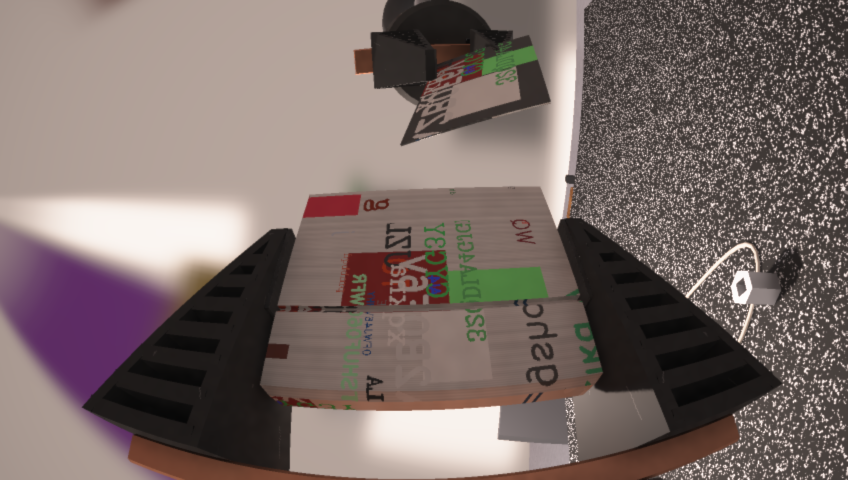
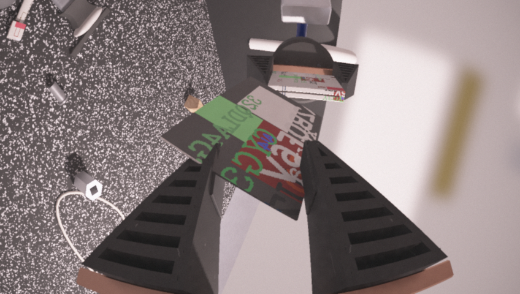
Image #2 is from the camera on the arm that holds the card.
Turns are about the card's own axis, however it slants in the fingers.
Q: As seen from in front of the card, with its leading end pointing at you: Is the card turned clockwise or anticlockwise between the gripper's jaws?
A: Anticlockwise

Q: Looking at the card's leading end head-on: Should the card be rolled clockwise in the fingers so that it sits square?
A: Yes
